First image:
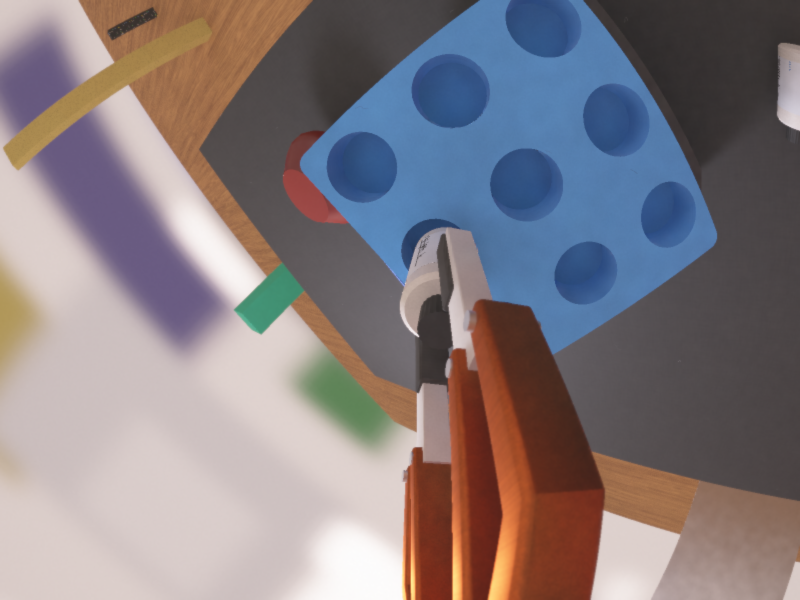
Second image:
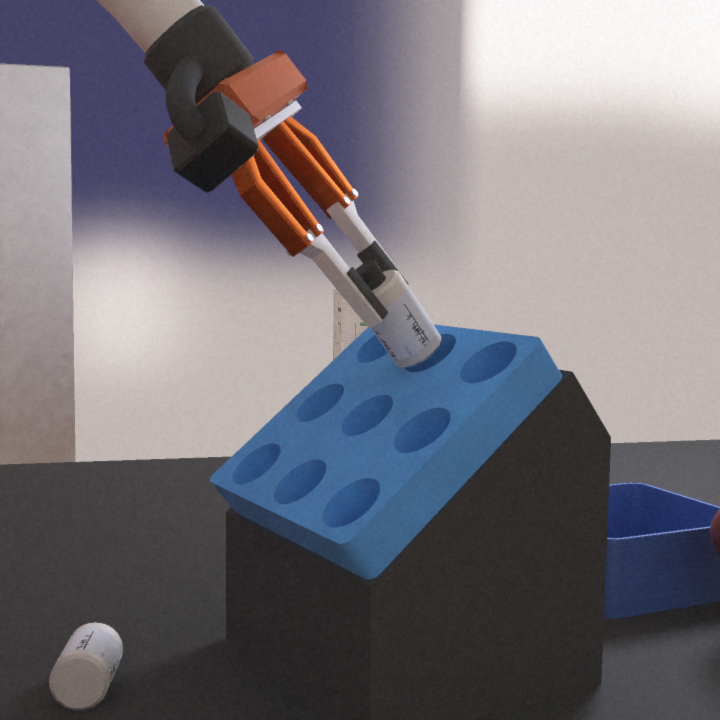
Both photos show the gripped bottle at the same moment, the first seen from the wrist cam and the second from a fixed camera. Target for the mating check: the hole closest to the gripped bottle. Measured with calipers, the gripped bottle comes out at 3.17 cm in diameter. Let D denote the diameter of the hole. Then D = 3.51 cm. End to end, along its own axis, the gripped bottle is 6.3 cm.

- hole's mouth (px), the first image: [435, 252]
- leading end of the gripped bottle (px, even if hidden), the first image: [446, 256]
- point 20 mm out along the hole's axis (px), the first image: [432, 268]
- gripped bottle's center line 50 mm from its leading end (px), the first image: [441, 310]
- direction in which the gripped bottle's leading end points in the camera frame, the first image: [0.15, -0.50, 0.85]
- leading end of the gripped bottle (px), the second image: [419, 352]
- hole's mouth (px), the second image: [430, 352]
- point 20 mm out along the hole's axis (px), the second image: [413, 327]
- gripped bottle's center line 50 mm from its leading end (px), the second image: [375, 286]
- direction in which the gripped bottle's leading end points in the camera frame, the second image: [0.53, 0.77, 0.35]
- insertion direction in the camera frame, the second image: [0.52, 0.75, 0.41]
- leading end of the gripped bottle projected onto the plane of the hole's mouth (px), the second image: [422, 356]
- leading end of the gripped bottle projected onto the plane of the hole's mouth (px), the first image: [446, 254]

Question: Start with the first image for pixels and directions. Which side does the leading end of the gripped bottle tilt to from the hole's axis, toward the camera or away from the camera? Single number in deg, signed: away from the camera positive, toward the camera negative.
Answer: -3

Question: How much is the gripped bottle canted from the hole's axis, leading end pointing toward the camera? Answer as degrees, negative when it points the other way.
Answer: 3

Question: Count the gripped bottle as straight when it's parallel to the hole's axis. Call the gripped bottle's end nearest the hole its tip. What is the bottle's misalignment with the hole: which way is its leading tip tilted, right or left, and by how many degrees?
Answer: Left, 2 degrees

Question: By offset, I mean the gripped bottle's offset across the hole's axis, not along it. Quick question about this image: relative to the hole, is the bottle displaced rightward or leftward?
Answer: It's displaced rightward.

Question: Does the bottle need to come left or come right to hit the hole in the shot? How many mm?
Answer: Left, 6 mm

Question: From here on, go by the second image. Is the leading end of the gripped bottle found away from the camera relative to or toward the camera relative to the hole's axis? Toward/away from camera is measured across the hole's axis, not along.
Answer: away

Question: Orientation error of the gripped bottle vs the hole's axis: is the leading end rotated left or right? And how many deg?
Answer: 0°

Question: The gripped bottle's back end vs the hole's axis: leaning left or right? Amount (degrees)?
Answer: 0°
